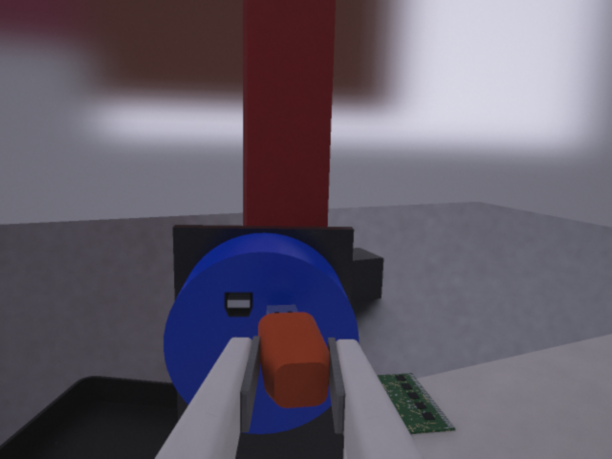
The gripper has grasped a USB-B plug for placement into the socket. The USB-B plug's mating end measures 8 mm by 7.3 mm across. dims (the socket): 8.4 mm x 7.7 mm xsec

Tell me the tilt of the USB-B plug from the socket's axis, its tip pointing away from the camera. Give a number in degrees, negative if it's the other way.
-1
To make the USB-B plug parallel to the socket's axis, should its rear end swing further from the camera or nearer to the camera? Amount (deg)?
1° nearer
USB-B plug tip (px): (280, 317)
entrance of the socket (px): (238, 304)
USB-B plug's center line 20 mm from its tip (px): (290, 350)
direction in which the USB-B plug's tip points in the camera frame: [-0.17, -0.23, 0.96]
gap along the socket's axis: 7 mm
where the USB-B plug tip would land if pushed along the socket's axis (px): (280, 307)
